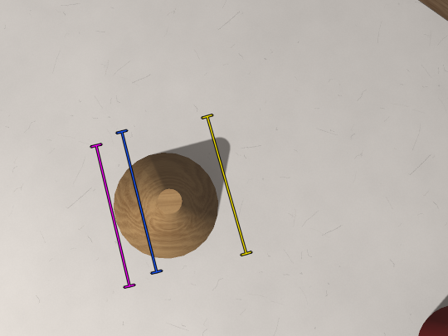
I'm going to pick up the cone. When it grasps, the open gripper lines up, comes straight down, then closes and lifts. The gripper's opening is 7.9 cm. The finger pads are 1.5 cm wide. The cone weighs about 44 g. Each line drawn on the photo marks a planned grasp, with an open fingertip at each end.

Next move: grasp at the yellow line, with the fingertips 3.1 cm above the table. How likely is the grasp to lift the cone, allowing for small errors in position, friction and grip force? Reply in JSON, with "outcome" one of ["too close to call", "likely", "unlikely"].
{"outcome": "unlikely"}
